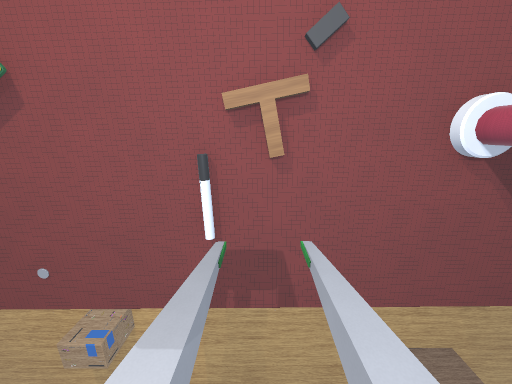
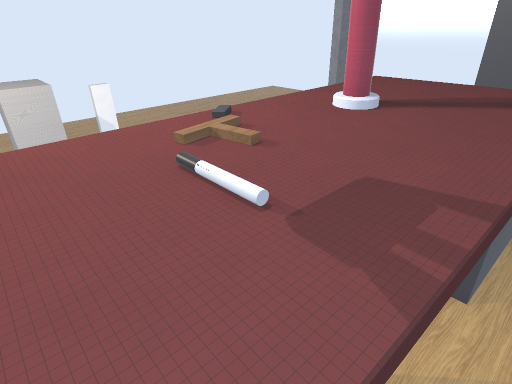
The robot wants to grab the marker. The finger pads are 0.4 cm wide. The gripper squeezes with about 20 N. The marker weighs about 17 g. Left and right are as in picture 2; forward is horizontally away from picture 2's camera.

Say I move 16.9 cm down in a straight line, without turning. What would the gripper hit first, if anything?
Nothing
